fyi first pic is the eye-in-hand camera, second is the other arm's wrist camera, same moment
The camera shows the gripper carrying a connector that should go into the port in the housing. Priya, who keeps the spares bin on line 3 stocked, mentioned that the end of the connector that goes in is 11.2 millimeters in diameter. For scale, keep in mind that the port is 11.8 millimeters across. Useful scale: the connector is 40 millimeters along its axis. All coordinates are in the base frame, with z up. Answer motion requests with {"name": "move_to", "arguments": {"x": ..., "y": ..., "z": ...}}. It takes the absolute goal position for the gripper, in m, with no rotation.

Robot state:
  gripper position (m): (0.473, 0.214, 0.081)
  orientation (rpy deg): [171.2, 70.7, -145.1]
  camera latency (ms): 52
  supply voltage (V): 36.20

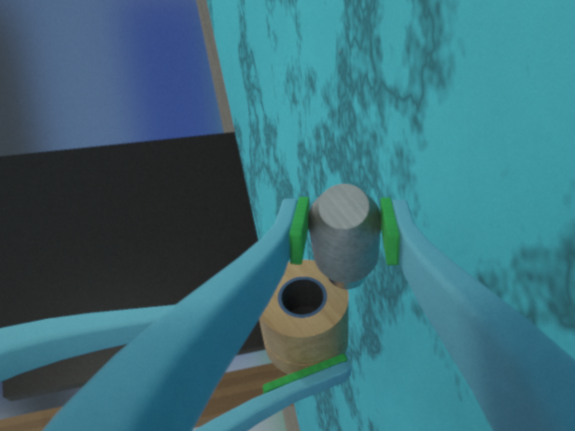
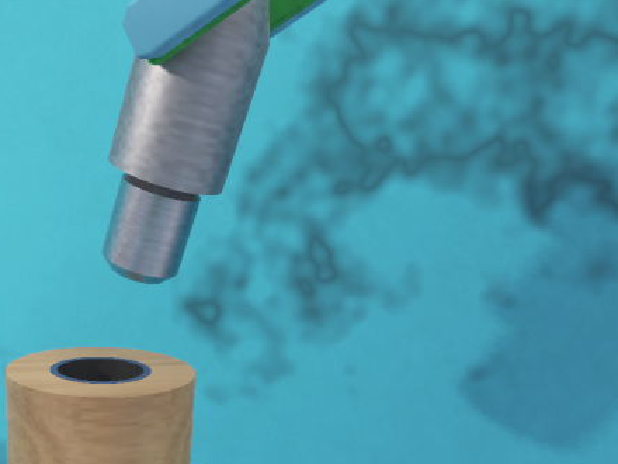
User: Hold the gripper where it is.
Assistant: {"name": "move_to", "arguments": {"x": 0.473, "y": 0.214, "z": 0.081}}
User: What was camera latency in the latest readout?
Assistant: 52 ms
